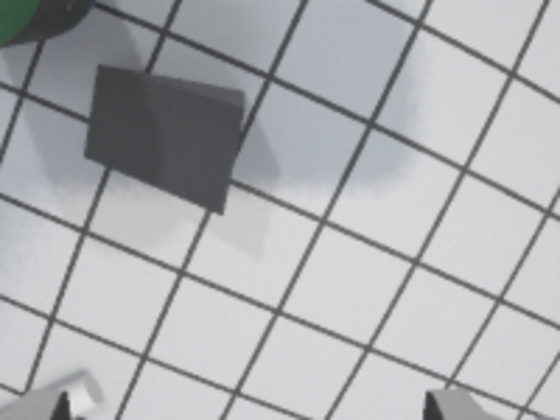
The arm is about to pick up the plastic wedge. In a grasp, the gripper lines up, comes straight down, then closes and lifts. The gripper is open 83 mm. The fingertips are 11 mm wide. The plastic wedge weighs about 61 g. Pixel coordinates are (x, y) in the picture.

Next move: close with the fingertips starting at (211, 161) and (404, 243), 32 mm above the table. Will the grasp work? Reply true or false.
false
